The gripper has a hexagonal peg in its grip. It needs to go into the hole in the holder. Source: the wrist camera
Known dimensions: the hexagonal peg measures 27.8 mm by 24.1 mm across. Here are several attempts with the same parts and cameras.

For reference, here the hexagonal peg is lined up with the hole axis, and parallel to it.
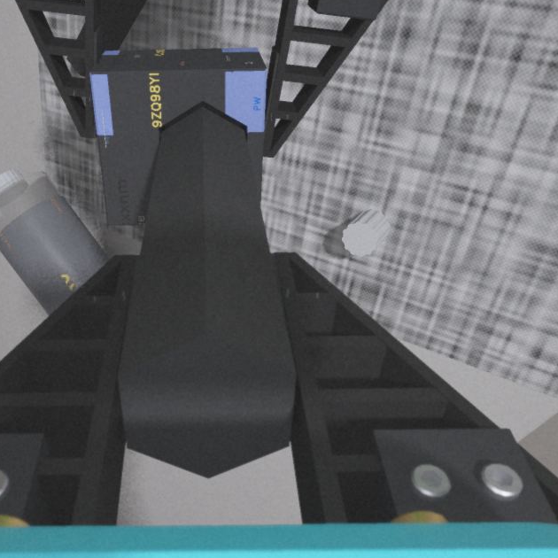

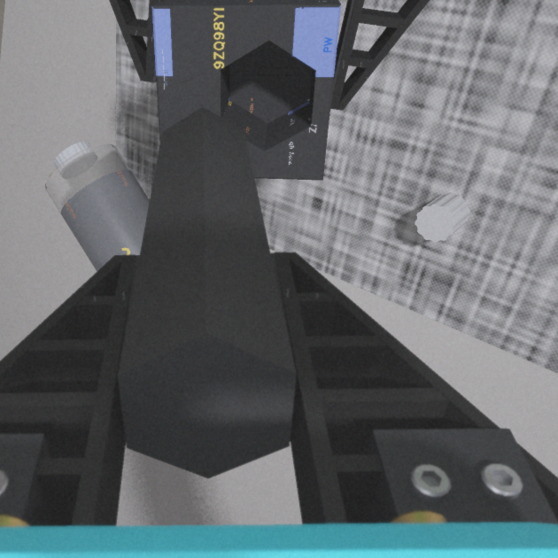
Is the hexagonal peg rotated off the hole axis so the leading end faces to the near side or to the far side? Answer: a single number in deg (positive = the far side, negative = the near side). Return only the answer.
2

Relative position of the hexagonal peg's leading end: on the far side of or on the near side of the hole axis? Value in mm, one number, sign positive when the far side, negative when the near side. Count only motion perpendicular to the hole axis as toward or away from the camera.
20.3

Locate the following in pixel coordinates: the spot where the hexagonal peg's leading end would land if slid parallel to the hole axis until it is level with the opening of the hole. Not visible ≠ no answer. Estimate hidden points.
[204, 152]

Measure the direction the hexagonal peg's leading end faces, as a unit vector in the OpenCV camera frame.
[0.01, -0.56, 0.83]

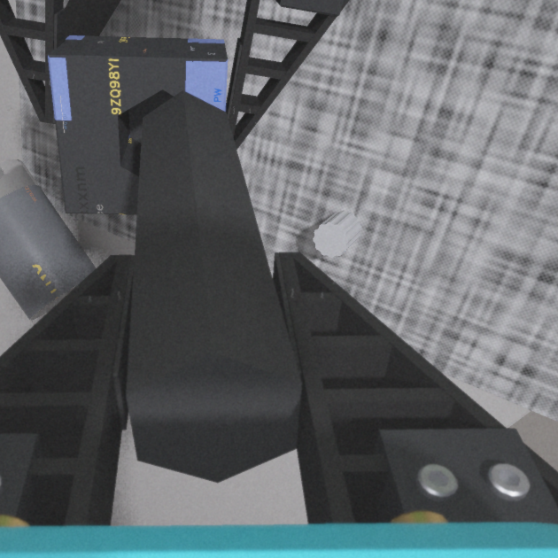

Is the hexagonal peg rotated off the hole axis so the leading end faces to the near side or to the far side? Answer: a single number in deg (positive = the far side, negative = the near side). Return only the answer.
-3

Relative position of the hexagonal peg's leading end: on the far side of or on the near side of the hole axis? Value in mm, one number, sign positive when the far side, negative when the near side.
-2.6

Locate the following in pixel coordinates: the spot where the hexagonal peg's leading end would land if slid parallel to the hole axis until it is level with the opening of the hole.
[186, 137]

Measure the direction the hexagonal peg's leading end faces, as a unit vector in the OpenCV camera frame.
[-0.05, -0.61, 0.79]

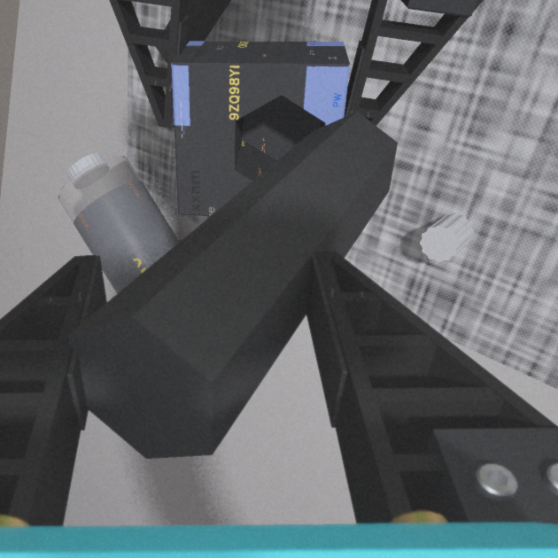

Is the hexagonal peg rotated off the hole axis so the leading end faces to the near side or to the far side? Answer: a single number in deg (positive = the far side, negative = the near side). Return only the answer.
3

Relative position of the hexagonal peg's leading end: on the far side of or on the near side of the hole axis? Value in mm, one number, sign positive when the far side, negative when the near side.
3.5

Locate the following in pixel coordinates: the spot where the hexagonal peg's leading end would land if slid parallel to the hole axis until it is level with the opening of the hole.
[349, 152]

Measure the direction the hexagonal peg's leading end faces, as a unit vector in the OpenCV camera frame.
[0.47, -0.50, 0.72]

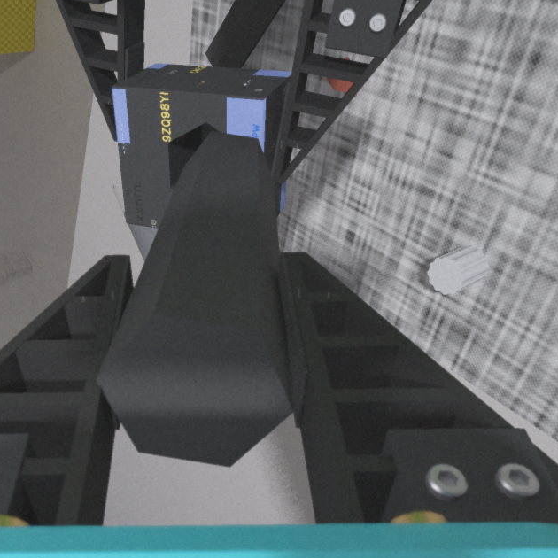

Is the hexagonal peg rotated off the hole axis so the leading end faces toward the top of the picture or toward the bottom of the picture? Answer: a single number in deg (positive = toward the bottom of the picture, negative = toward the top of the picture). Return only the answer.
6

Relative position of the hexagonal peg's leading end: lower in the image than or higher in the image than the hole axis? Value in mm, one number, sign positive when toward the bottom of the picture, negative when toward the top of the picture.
-1.8

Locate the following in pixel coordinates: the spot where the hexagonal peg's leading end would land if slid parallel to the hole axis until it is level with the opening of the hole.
[233, 168]

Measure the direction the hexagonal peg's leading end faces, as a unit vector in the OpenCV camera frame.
[0.09, -0.48, 0.87]

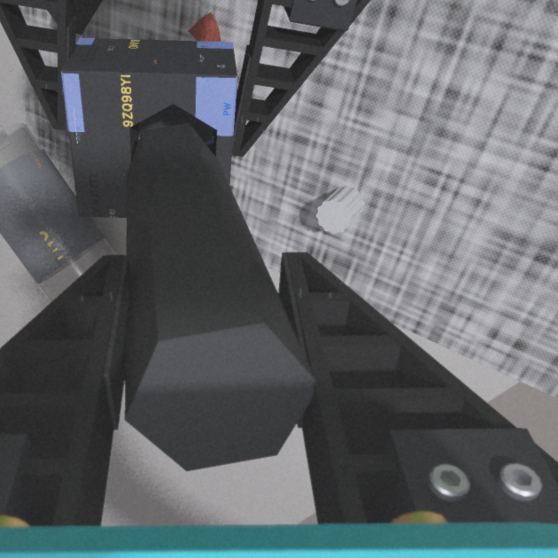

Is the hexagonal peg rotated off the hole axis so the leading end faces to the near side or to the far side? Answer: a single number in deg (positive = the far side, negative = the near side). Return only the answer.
10

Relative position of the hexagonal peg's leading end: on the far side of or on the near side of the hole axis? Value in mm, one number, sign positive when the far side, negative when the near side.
2.0

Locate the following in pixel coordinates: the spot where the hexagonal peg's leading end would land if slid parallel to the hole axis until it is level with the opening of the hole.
[172, 158]

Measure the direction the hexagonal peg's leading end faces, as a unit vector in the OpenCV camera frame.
[-0.10, -0.51, 0.85]

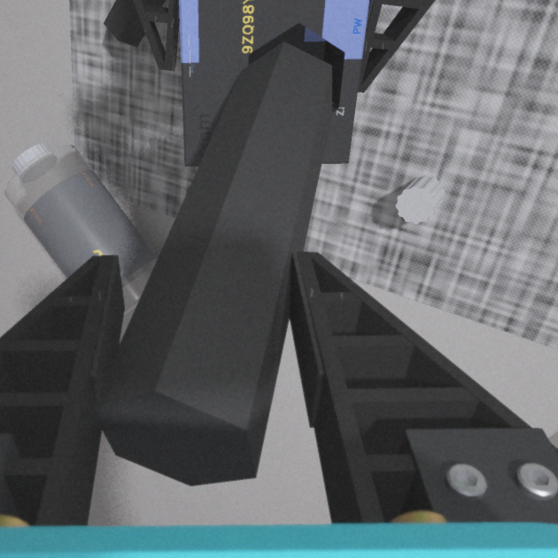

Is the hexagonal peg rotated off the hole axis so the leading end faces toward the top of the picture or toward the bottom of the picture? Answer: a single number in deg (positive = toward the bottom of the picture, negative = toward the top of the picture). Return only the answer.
-15

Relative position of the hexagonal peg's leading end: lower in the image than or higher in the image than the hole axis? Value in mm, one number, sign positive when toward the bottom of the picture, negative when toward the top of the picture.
1.6

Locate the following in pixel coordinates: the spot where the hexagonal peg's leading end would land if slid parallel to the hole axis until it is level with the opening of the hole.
[285, 88]

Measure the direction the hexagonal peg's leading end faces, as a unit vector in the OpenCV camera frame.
[0.26, -0.73, 0.64]

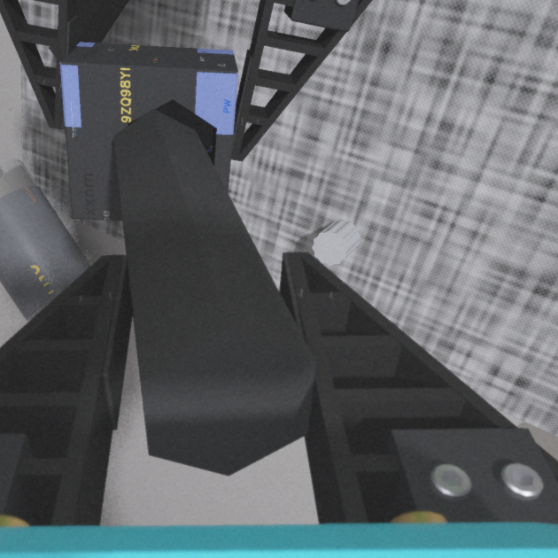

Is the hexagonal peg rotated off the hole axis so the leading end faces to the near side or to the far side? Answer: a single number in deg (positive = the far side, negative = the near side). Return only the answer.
2

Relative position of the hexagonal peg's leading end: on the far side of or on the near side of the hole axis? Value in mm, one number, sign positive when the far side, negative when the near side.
1.7

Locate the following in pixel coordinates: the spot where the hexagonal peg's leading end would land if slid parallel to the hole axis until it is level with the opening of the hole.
[156, 154]

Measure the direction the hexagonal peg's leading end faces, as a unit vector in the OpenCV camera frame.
[-0.15, -0.55, 0.82]
